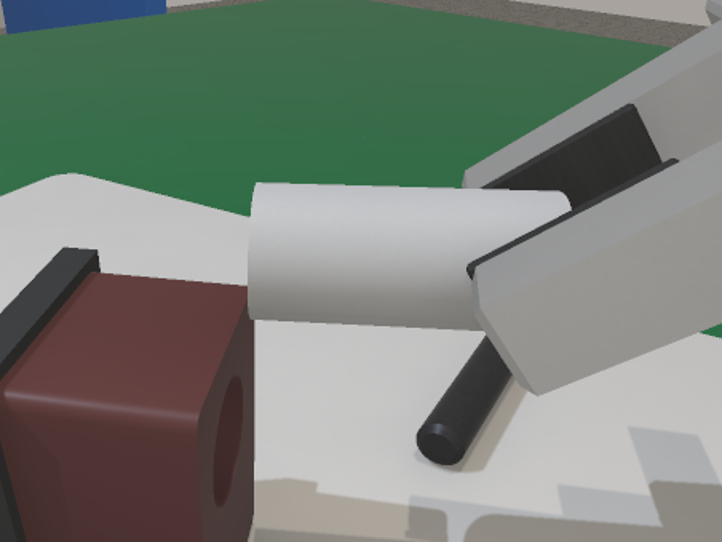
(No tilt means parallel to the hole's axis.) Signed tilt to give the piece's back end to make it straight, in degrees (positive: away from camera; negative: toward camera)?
-5°
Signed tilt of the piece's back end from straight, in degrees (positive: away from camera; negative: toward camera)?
+5°
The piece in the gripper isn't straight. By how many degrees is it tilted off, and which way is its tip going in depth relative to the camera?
5°, tip toward the camera
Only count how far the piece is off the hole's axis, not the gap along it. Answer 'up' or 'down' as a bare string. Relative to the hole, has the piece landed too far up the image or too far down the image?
up
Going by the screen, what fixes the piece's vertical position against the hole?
Bring it lower
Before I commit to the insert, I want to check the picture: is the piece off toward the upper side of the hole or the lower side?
It's off toward the upper side in the picture.
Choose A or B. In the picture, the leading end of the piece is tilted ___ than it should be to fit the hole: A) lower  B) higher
A
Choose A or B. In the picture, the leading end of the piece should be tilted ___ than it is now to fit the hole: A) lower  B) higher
B
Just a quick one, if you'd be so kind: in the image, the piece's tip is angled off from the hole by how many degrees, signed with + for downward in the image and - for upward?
+3°
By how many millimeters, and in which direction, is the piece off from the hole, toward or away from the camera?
9 mm toward the camera
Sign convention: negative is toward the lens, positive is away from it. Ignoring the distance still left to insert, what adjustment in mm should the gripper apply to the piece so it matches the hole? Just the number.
9
